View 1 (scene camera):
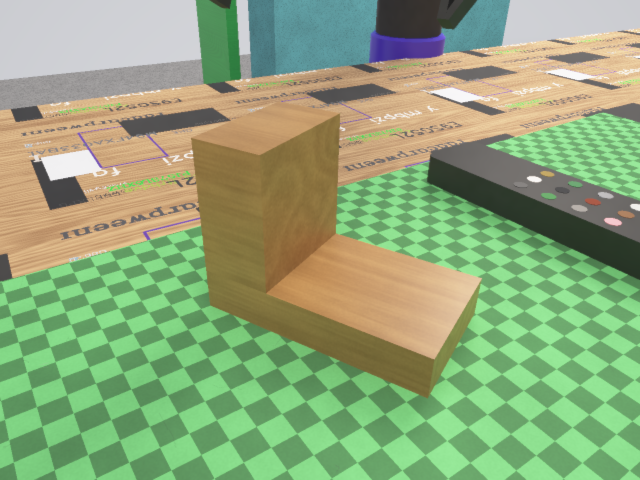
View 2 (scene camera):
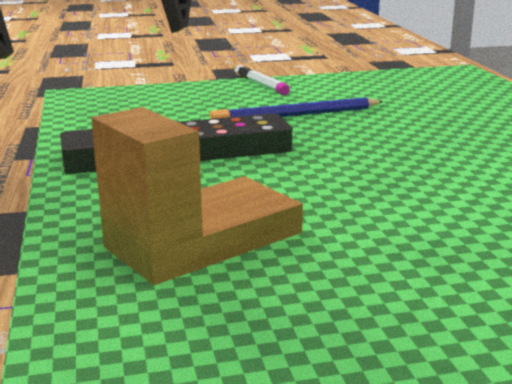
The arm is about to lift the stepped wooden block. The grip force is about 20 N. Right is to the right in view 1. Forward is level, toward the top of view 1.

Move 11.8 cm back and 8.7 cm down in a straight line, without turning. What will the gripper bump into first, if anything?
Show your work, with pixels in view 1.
Path of the gripper's tip: [321, 13] to [318, 437]
Height above the table: 10.1 cm to 1.4 cm
After 7.6 cm, a finger hits the stepped wooden block at [195, 167].
Answer: The stepped wooden block
